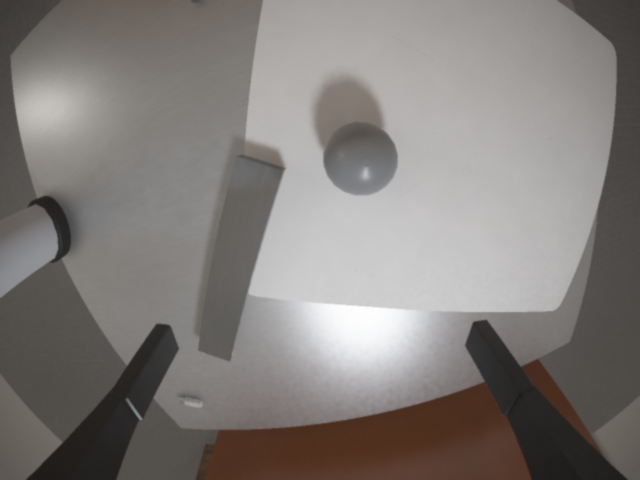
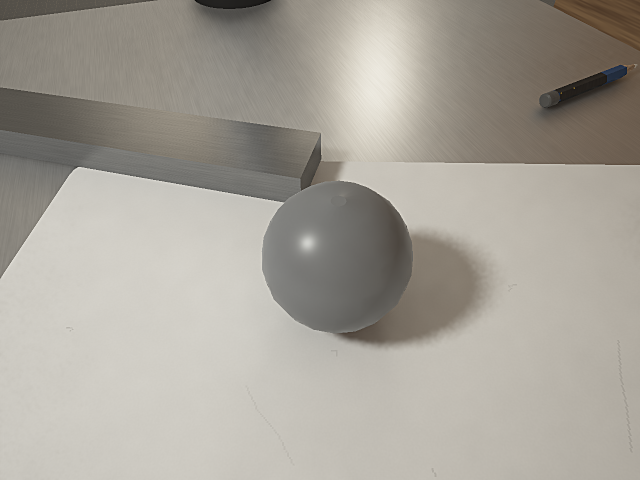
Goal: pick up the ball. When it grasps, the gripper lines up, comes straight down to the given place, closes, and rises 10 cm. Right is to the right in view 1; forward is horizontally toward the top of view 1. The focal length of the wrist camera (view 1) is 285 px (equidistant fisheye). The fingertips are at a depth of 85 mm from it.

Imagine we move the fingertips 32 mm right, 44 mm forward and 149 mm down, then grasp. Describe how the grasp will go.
It's held firmly, and lifts cleanly.

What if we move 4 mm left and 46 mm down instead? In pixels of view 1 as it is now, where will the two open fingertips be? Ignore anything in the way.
(207, 273) and (419, 272)
